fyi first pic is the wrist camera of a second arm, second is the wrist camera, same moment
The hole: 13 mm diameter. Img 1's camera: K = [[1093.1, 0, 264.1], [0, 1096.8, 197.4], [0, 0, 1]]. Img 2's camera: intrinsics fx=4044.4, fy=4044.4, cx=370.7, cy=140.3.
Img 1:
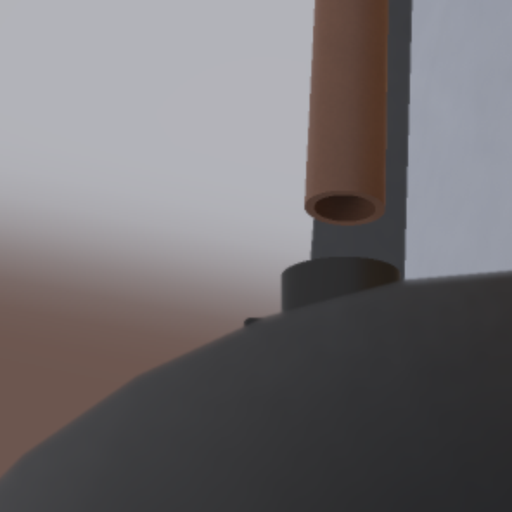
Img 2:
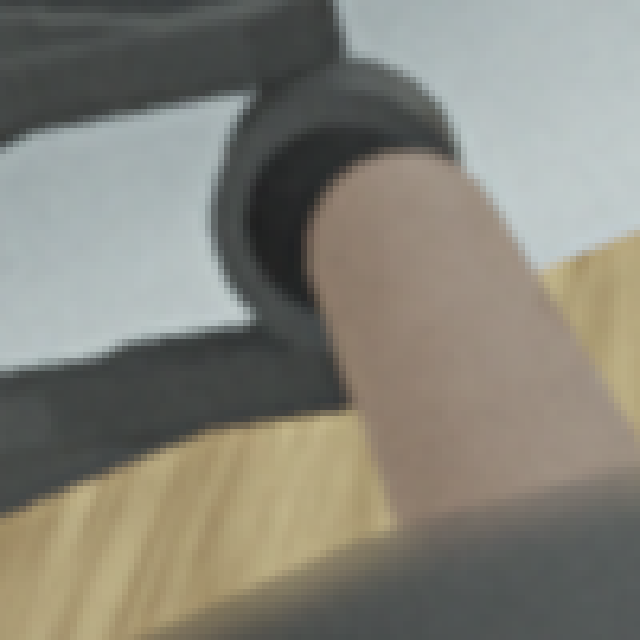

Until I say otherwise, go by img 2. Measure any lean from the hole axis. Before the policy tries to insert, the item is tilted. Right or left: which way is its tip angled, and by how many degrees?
Left, 4.3 degrees

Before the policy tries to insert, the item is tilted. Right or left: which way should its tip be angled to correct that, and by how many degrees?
Right, 4.3 degrees

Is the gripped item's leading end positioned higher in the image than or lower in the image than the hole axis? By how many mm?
lower, 0.2 mm

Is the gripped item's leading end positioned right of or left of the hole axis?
right

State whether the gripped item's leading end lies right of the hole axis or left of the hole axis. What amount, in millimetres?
right, 4.4 mm

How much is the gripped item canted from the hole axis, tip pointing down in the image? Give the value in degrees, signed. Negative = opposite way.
-2.6

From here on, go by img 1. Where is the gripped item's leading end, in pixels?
[344, 208]

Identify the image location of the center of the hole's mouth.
[340, 276]

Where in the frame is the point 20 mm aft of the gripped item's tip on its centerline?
[348, 99]

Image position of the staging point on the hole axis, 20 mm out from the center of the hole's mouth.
[337, 154]

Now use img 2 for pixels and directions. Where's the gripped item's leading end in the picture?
[408, 250]

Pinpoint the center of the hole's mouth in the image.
[340, 220]

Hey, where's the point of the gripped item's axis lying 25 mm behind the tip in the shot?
[446, 332]

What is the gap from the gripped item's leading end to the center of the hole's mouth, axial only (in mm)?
12.5 mm

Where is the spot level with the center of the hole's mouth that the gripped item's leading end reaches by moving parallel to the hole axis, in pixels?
[406, 223]

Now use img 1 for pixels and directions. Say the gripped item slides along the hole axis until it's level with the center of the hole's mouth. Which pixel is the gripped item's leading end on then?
[346, 284]

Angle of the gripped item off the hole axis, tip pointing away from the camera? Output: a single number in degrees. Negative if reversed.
-3.8

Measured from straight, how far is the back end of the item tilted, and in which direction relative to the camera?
3.8°, away from the camera
